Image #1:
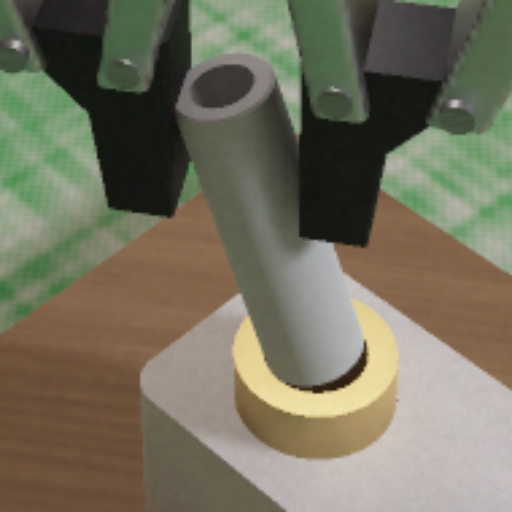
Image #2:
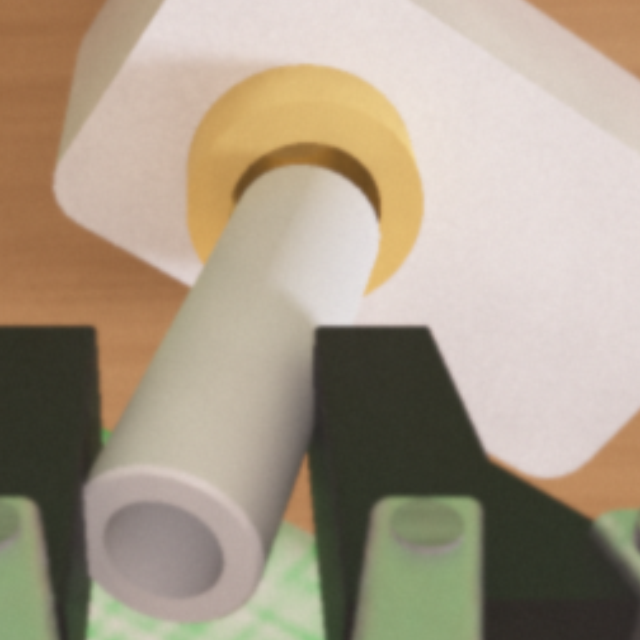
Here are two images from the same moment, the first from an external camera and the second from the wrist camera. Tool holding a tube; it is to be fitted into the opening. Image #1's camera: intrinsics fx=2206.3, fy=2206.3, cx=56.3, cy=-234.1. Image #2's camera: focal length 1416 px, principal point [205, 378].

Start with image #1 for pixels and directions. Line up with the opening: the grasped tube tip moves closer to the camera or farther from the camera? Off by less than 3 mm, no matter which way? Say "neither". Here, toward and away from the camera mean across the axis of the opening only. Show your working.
Image #1: leading end at [314, 347], opening at [315, 351]
Image #2: leading end at [306, 232], opening at [305, 212]
Let g be the gap along the axis, d the offset away from image #1's camera, and s the offset to the right in image #1
s ≈ -0.1 mm
In image #1 it looks 0.5 mm out along the axis: 0.67 g + 0.75 d = 0.5
In image #2 it looks 2.0 mm out along the axis: 0.47 g - 0.88 d - 0.01 s = 2.0
Solving: g = 2.1 mm, d = -1.2 mm
=> neither

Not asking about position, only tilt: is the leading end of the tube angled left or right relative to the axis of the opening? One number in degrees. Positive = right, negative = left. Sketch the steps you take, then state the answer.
Leading end at [314, 347]
30 mm back along its center line: [258, 190]
If it were straight, that would be at [316, 193]
The difference has a component of 58.2 px left
At about 7.46 px/mm, that's 58.2 / 7.46 = 7.8 mm
Its tail end leans asin(7.8 / 30) = 15° that way, so its leading end points right
=> +15

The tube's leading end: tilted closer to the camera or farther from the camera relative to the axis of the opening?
closer
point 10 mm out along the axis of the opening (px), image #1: [316, 302]
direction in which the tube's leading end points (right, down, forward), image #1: [0.31, 0.83, 0.46]
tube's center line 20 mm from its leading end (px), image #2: [258, 339]
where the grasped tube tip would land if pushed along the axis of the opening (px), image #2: [305, 222]
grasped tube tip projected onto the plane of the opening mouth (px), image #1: [314, 357]
